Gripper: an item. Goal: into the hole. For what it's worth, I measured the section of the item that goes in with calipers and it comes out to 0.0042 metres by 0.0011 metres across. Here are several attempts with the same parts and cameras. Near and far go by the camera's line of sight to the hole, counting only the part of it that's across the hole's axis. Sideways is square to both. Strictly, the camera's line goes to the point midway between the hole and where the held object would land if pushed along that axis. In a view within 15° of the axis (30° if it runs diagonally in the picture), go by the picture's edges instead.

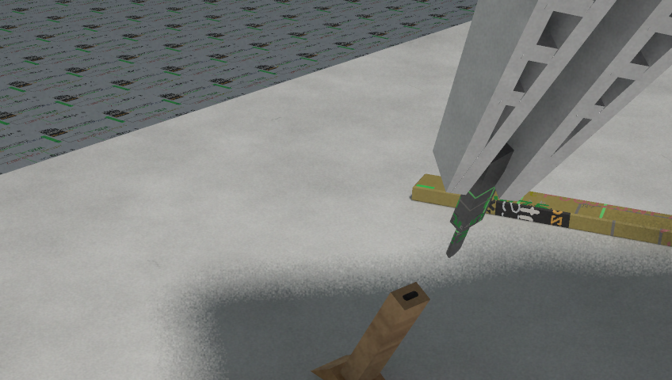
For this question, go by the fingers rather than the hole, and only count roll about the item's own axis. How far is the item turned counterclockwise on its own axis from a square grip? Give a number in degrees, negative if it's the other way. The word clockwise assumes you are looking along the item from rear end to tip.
30.1
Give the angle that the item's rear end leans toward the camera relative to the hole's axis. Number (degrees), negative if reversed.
13.3

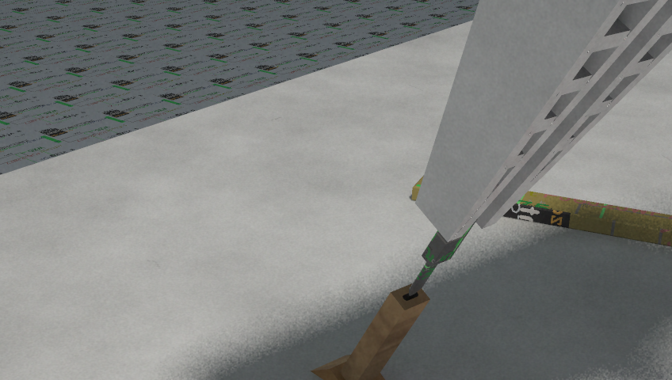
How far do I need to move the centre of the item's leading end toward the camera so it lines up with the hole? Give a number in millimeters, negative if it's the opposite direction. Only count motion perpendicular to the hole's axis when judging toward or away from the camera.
0.0
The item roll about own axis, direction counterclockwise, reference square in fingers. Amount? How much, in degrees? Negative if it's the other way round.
0.0
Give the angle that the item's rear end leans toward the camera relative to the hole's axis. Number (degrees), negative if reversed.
0.0
